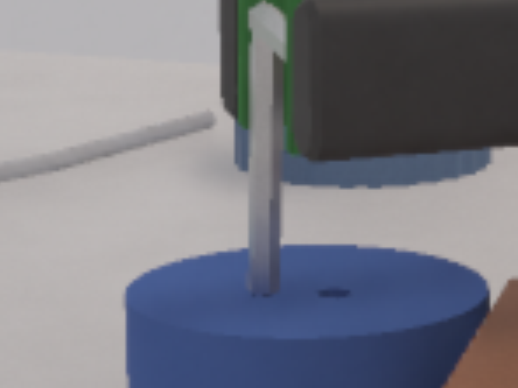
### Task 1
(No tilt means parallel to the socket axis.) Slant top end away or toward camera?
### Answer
away
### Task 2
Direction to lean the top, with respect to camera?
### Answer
Away from the camera.
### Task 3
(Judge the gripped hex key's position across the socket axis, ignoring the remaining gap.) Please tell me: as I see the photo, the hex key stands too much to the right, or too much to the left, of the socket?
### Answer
Too much to the left
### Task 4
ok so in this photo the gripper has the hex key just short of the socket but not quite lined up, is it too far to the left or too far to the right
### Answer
too far to the left
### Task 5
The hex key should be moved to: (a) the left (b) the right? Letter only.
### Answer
b
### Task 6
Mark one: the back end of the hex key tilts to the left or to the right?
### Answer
right
